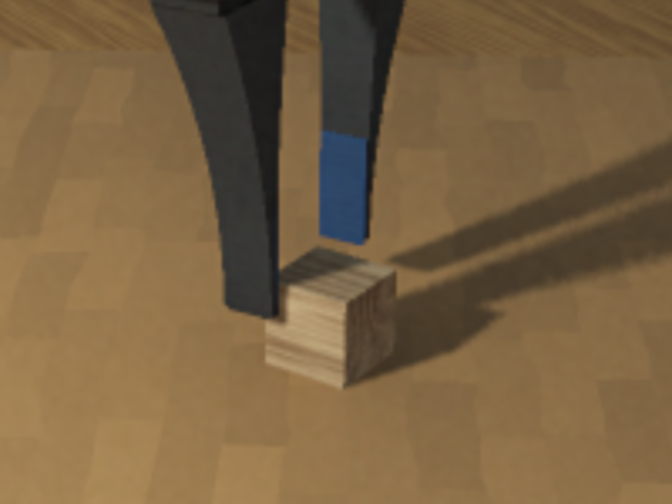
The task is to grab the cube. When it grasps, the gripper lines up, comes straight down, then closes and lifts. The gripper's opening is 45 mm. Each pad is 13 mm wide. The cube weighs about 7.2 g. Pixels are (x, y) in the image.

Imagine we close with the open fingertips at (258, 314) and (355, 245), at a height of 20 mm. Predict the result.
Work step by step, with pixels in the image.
Way in: clear.
The fingers overlap it by 3 mm from their tips.
Width at the pads: 22 mm
Once gripped, the pads press on it head-on.
Weight: about 7.2 g
Center of mass: (330, 316), 7 mm horizontally from the middle of where it's gripped
The pads can hold that.
Answer: It's held firmly, and lifts cleanly.
